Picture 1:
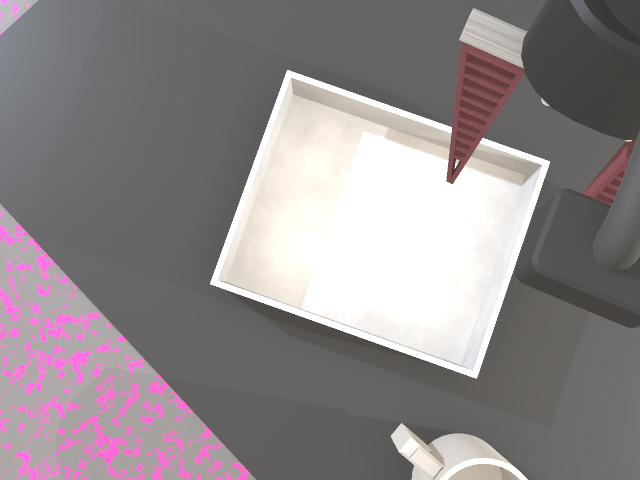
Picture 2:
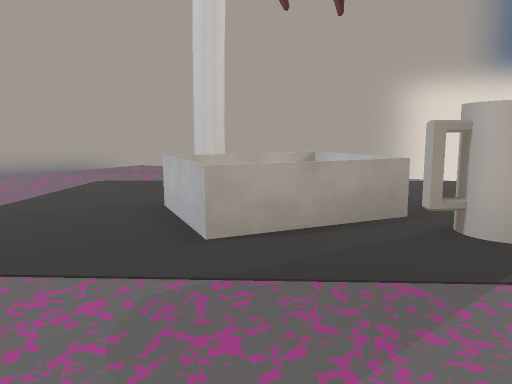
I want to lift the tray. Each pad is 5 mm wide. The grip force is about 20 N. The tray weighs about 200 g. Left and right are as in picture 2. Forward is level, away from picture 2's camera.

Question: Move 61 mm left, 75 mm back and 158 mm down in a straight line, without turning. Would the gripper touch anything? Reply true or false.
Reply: false
